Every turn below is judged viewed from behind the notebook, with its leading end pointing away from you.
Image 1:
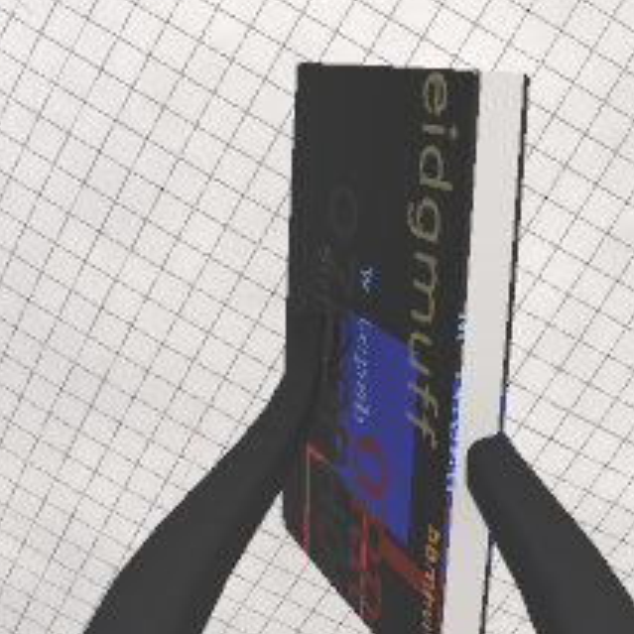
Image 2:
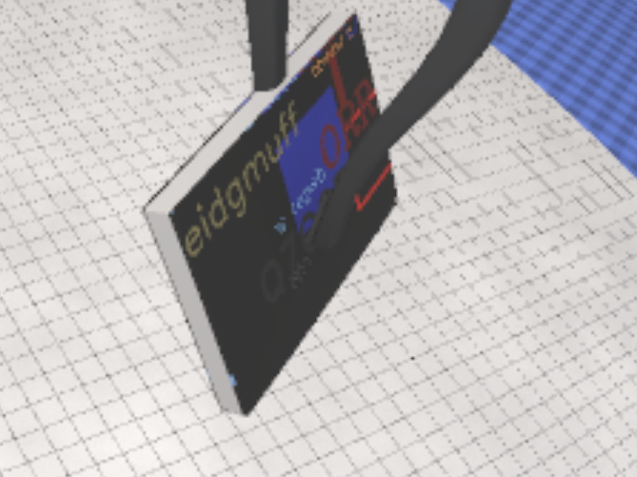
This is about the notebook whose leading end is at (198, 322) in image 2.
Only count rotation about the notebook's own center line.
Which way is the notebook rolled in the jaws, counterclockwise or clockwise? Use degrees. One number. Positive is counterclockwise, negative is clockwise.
-26
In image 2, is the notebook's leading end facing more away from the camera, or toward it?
toward
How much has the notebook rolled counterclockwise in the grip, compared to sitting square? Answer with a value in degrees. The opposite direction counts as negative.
-26
